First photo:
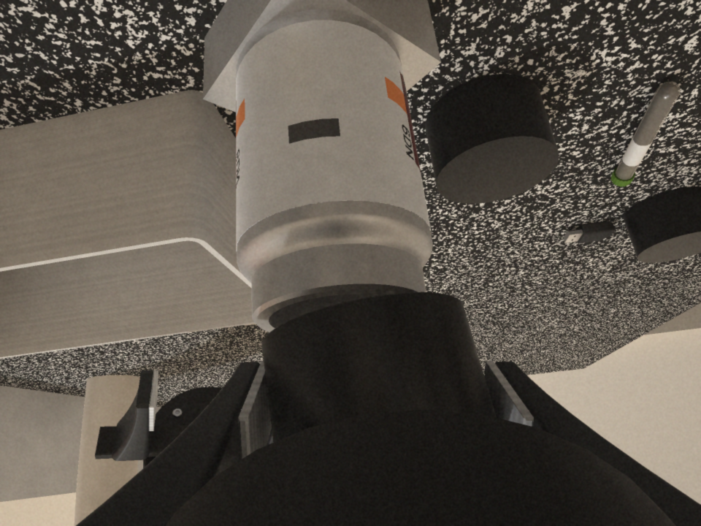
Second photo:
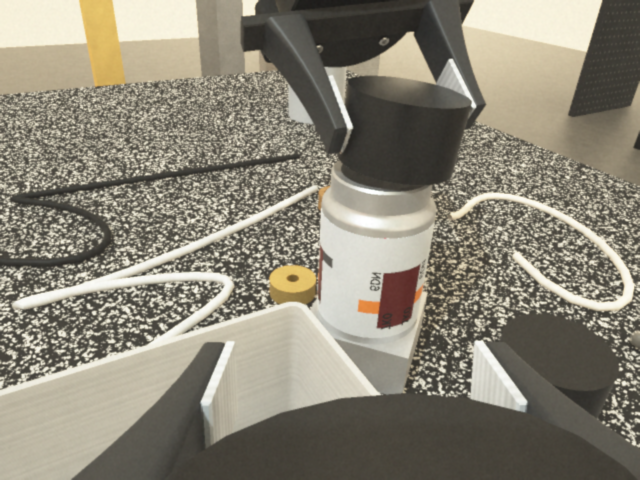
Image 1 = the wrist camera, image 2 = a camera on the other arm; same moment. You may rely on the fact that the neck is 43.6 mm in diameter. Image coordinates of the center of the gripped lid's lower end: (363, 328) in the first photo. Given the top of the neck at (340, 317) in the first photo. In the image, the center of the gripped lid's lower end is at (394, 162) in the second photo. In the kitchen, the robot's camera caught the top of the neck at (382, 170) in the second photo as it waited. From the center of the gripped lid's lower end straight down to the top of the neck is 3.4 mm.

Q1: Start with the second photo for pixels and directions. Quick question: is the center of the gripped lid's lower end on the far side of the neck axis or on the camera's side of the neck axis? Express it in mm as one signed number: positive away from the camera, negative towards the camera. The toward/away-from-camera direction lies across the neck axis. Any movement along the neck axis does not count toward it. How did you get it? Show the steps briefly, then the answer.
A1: The second photo: leading end at (394, 162), neck at (382, 170)
The first photo: leading end at (363, 328), neck at (340, 317)
Let g be the gap along the axis, d the offset away from the second photo's camera, and s the offset to the right in the second photo
s ≈ 4.5 mm
In the second photo it looks 4.1 mm out along the axis: 0.92 g + 0.39 d = 4.1
In the first photo it looks 3.3 mm out along the axis: 0.96 g - 0.24 d + 0.13 s = 3.3
Solving: g = 3.4 mm, d = 2.4 mm
Answer: 2.4
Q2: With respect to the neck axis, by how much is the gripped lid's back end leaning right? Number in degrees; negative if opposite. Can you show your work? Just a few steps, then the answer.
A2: Leading end at (394, 162)
30 mm back along its center line: (409, 91)
If it were straight, that would be at (402, 91)
The difference has a component of 6.1 px right
At about 2.54 px/mm, that's 6.1 / 2.54 = 2.4 mm
Its back end leans asin(2.4 / 30) = 5° that way, so its leading end points left
Answer: 5
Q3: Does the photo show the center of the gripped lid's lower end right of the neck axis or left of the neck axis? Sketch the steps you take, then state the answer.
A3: Leading end at (394, 162), neck at (382, 170)
Gap along the axis ≈ 3.4 mm
Pushed straight on, it lands at (393, 169)
Its miss has a component of 10.6 px right
Scale that way ≈ 2.34 px/mm
Offset = 10.6 / 2.34 = 4.5 mm
Answer: right
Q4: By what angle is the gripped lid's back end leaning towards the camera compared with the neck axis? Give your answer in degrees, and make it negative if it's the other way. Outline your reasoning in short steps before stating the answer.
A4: If it were straight, the gripped lid would be seen about 68° from end-on
It's seen about 71° from end-on
Its back end leans 71 - 68 = 3° away from the camera, so its leading end points towards the camera
Answer: -3
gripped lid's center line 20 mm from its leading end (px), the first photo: (380, 411)
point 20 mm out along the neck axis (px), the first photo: (348, 399)
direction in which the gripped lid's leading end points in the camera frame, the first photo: [-0.18, -0.91, 0.37]
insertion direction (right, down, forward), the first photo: [-0.09, -0.92, 0.37]
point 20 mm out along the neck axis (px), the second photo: (387, 125)
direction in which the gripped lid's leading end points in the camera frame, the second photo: [-0.13, 0.87, 0.48]
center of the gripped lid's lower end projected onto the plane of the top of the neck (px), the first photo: (361, 315)
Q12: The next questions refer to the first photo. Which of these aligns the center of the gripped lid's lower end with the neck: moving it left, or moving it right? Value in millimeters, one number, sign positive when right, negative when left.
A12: -5.2
